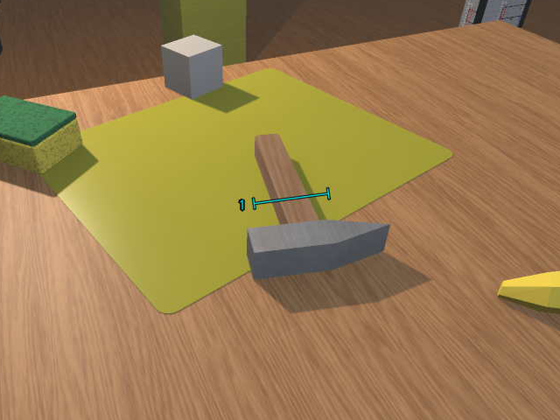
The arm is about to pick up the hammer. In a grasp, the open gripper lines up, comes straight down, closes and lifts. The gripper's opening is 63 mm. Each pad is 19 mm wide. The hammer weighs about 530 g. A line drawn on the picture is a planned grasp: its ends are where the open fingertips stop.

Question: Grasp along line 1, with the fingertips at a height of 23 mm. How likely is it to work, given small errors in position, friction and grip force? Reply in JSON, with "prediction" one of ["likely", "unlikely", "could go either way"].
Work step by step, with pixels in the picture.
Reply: Open fingertips: (254, 203) and (328, 193)
Way in: clear.
Between the pads: nothing. They close 2 mm short of it.
Answer: {"prediction": "unlikely"}
